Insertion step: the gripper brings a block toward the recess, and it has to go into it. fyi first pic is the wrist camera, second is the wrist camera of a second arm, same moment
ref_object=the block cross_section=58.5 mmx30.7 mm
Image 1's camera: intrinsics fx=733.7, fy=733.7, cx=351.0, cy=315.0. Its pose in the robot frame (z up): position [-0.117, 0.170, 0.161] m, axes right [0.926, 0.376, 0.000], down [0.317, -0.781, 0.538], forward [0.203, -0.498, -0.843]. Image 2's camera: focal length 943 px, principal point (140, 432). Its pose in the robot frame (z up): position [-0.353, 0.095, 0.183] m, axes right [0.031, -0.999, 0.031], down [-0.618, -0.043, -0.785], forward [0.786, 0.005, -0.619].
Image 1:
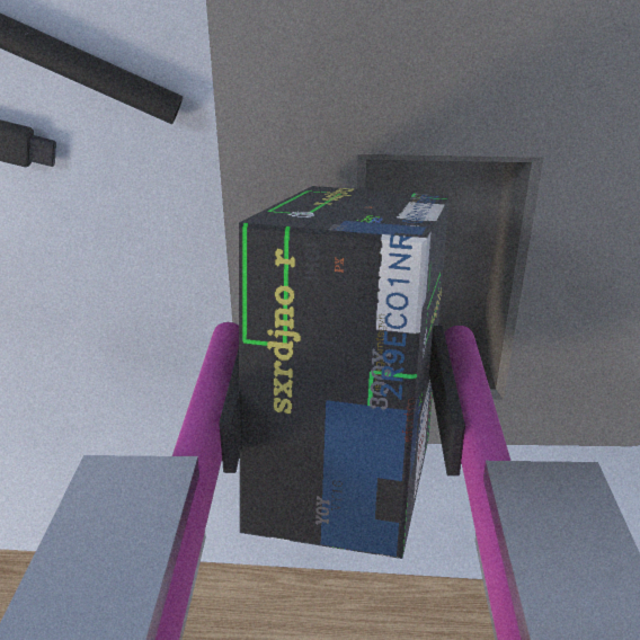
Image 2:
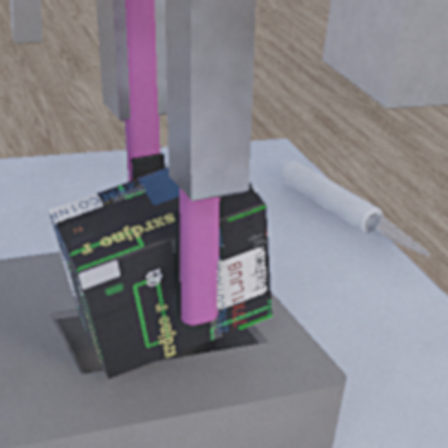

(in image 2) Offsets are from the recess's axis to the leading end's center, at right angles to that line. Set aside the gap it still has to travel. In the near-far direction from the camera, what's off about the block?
It's too near the camera.
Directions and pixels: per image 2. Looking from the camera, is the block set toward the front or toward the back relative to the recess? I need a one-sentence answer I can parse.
It is set toward the front.
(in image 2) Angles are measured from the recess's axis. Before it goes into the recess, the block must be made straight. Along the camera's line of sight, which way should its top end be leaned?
Away from the camera
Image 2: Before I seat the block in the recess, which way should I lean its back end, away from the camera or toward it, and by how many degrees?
Away from the camera, by 17 degrees.
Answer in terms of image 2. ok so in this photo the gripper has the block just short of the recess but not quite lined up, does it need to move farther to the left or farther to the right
farther to the left
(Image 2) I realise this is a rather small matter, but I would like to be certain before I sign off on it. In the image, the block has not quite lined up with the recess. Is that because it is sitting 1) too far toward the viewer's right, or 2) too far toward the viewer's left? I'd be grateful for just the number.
1
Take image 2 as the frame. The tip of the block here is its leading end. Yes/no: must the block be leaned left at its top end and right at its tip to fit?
no
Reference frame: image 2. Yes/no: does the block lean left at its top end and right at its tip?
yes
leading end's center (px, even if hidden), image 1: (373, 316)
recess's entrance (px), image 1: (438, 289)
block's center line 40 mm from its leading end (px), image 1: (336, 379)
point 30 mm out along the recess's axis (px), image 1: (452, 360)
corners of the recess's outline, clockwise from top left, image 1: (366, 162), (533, 165), (497, 393), (359, 391)
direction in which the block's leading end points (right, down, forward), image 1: [0.20, -0.29, 0.94]
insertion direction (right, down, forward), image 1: [0.00, -0.54, 0.84]
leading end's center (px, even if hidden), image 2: (174, 318)
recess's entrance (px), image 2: (157, 327)
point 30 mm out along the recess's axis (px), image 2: (160, 252)
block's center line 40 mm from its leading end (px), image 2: (159, 230)
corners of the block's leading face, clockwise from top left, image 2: (82, 319), (234, 262), (269, 317), (110, 378)
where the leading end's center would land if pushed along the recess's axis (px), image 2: (172, 351)
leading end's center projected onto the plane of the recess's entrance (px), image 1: (371, 287)
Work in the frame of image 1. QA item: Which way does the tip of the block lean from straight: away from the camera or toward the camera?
The tip leans 17° away from the camera.
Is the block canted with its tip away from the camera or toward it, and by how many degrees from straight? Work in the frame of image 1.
Tip away from the camera, 17°
